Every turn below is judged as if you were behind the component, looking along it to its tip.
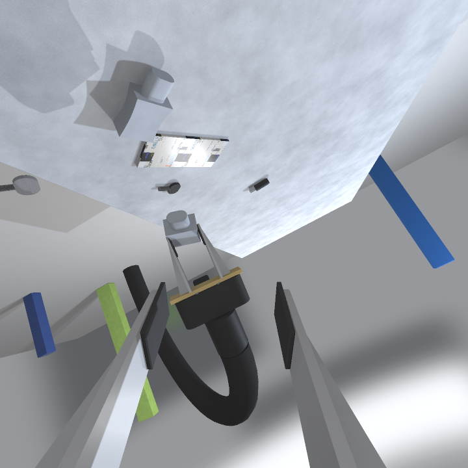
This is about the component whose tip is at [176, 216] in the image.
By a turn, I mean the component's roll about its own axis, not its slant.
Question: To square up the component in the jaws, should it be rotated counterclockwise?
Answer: No
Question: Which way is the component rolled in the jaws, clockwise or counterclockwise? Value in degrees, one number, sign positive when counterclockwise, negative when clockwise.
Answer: 12
